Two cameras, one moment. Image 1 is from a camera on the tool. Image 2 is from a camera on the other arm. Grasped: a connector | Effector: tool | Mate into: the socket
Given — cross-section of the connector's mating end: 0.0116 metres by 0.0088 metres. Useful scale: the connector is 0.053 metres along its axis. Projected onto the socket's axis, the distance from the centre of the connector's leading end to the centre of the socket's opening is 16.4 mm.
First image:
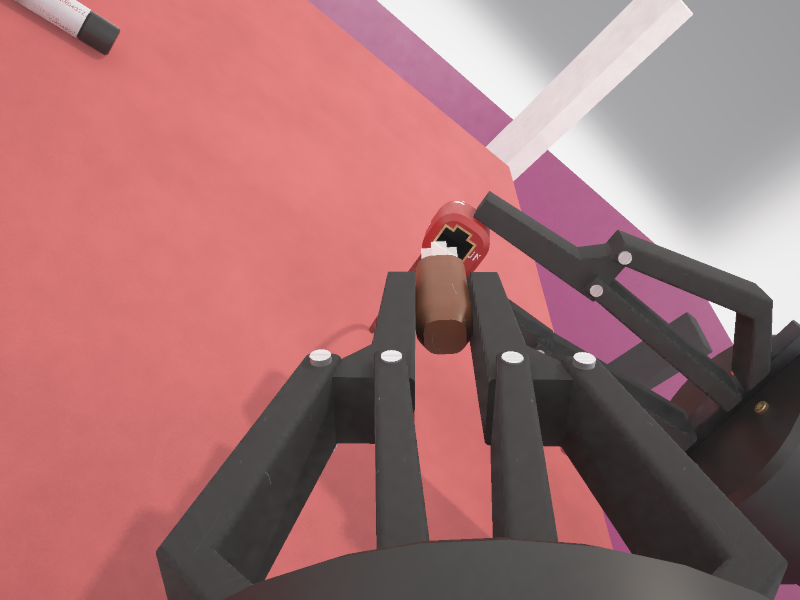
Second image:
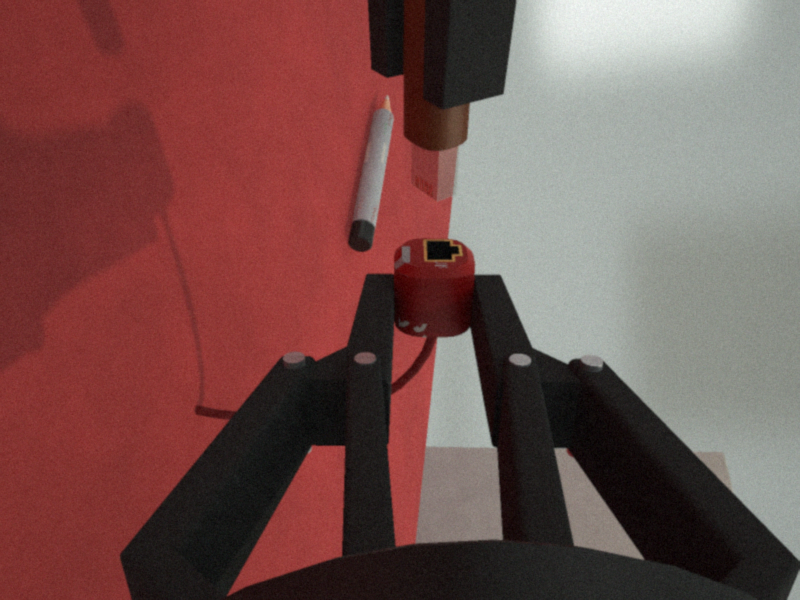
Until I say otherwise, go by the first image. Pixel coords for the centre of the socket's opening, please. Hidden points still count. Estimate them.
[454, 243]
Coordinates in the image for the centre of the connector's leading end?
[438, 256]
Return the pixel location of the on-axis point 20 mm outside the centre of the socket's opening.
[451, 262]
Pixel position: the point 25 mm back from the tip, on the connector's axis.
[441, 289]
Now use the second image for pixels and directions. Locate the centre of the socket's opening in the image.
[438, 250]
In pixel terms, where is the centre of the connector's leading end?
[433, 189]
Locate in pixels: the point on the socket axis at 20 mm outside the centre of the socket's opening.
[441, 182]
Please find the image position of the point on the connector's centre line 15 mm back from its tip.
[435, 137]
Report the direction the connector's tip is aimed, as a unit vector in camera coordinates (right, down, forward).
[0.00, 0.78, 0.63]
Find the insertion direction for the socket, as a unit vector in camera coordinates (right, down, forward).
[0.00, 0.85, 0.52]
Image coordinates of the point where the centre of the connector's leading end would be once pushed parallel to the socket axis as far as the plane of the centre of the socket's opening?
[431, 243]
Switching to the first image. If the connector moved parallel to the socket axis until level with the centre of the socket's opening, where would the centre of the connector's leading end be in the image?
[442, 241]
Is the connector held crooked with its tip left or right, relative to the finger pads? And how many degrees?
0.0°
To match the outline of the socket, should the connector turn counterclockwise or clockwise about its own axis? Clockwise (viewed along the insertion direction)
Clockwise
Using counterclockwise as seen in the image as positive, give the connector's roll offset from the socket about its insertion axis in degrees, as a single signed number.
35.9
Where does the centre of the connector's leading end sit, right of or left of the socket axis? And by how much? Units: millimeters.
Left, 4 mm
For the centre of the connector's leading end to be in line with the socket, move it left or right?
Right
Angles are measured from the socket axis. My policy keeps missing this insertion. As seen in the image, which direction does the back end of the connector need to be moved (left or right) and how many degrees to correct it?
Left, 6.6 degrees
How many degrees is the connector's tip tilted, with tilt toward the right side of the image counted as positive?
-6.6°
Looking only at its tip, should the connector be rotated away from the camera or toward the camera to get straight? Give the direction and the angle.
Away from the camera, 3.1°
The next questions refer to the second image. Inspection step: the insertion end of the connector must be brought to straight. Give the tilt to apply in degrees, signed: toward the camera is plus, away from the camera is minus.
7.3°
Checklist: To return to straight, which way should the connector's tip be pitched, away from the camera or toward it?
The tip should be pitched 7.3° toward the camera.
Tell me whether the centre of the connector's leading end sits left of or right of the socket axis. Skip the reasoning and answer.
Left
